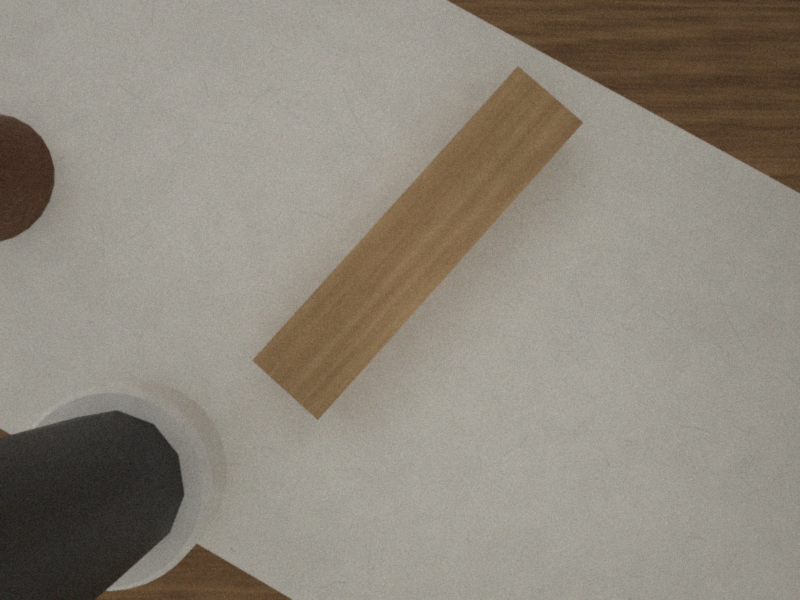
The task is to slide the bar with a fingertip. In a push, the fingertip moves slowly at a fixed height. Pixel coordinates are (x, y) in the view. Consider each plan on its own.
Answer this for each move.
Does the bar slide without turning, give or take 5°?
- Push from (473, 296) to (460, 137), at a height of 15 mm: No
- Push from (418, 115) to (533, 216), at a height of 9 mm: No
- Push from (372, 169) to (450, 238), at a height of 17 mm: No
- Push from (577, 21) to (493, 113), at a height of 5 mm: Yes
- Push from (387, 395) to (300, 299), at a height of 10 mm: No
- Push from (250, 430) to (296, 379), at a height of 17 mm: Yes
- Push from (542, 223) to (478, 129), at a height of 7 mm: No
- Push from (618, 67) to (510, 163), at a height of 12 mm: Yes
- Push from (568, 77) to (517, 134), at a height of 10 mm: Yes
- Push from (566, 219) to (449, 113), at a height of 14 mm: No
